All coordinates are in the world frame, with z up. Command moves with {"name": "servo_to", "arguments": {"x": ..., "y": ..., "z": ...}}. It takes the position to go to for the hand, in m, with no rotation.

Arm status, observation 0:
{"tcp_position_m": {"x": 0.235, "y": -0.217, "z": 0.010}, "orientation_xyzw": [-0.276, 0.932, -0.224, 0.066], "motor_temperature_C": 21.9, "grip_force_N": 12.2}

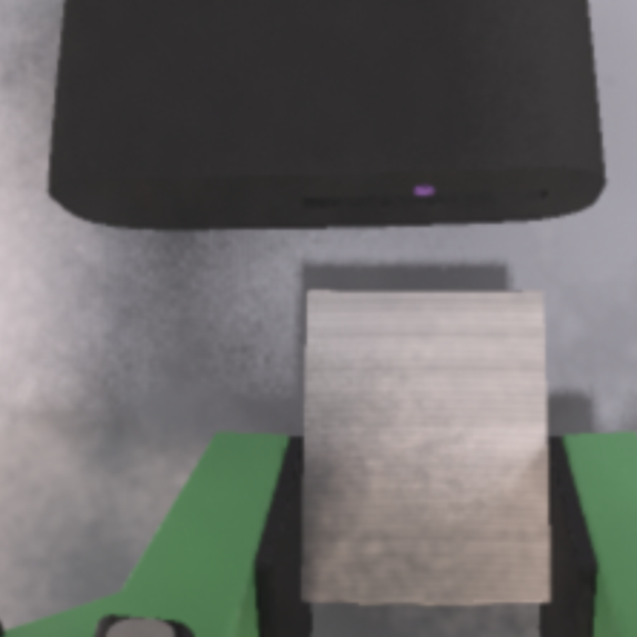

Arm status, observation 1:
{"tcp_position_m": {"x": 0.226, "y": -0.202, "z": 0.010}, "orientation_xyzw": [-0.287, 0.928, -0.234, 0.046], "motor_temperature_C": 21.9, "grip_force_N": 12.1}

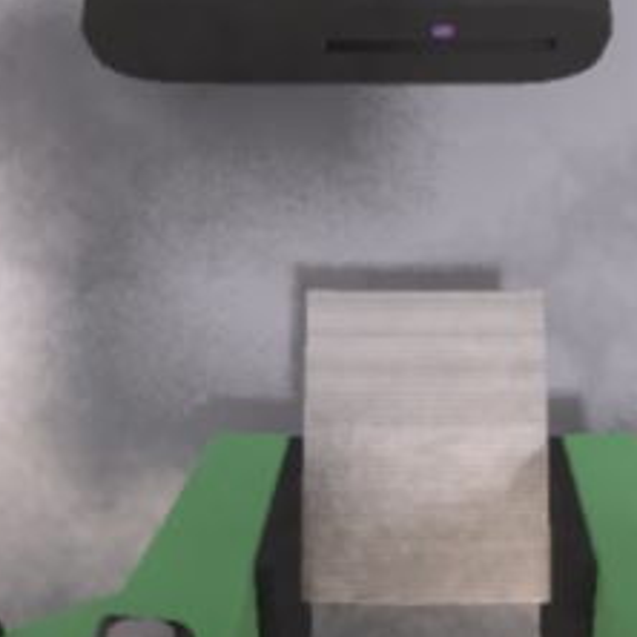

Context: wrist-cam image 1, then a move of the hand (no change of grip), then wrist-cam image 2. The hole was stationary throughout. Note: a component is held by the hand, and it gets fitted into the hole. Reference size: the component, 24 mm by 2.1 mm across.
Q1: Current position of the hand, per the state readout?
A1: {"x": 0.226, "y": -0.202, "z": 0.010}
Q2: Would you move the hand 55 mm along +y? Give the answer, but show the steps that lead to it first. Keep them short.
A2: Now at {"x": 0.226, "y": -0.202, "z": 0.010}
Move by {"x": 0.000, "y": 0.055, "z": 0.000}
x: 0.226 + 0.000 = 0.226
y: -0.202 + 0.055 = -0.147
z: 0.010 + 0.000 = 0.010
=> {"name": "servo_to", "arguments": {"x": 0.226, "y": -0.147, "z": 0.010}}
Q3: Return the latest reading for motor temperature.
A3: 21.9 C
